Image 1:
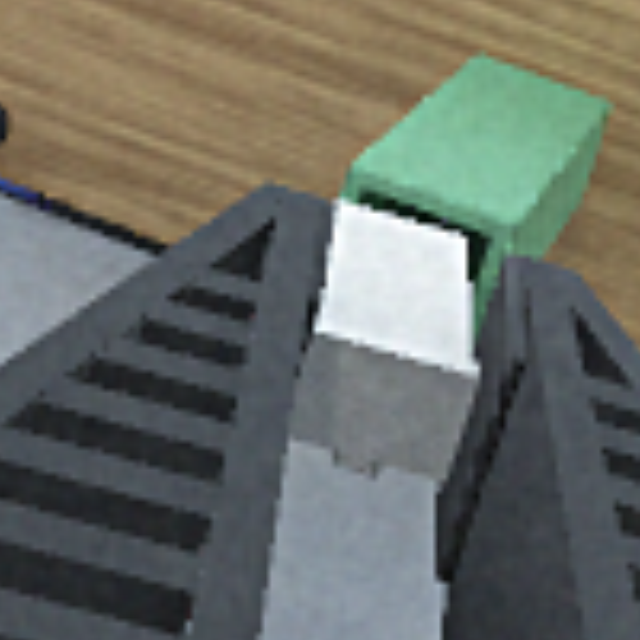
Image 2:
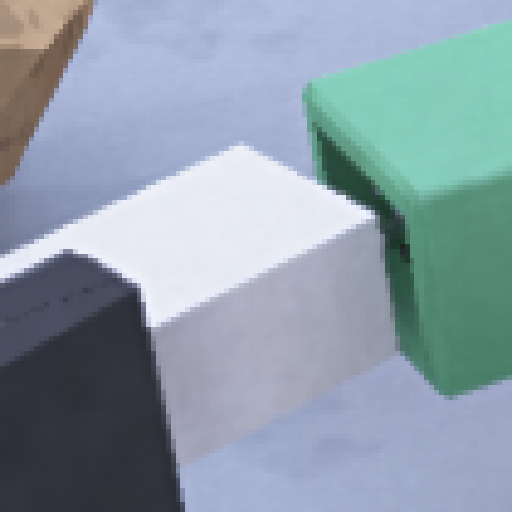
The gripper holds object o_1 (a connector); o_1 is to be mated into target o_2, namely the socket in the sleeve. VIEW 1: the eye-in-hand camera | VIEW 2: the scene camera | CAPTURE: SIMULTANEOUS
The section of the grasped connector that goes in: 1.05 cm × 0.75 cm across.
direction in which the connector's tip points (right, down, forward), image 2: [0.71, -0.41, 0.58]
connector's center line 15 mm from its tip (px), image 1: (382, 344)
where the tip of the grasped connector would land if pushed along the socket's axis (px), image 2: (360, 234)
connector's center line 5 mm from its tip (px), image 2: (238, 288)

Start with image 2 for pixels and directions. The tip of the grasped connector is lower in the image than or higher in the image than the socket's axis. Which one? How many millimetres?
0 mm
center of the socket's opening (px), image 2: (370, 240)
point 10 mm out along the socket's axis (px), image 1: (376, 298)
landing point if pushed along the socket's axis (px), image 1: (396, 253)

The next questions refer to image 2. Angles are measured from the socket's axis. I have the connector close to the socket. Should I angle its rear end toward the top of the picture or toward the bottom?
Top

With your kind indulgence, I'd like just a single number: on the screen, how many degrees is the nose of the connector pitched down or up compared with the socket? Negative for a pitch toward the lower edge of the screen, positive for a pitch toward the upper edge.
+8°
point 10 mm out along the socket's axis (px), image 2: (168, 305)
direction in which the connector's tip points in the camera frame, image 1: [-0.01, -0.23, 0.97]

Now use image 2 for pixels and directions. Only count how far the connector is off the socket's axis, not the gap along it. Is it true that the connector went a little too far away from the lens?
Yes

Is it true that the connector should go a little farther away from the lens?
No
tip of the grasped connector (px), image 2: (324, 245)

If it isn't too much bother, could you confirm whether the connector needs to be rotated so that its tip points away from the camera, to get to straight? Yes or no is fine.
No

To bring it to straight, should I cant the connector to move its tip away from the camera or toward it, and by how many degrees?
Tip toward the camera, 13°
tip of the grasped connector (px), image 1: (389, 261)
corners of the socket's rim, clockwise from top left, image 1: (363, 186), (492, 236), (463, 327), (335, 277)
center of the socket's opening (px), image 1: (413, 256)
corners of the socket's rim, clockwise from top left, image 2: (314, 122), (403, 214), (427, 362), (338, 265)

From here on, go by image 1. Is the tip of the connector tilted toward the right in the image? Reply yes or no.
no

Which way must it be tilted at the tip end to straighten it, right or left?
right
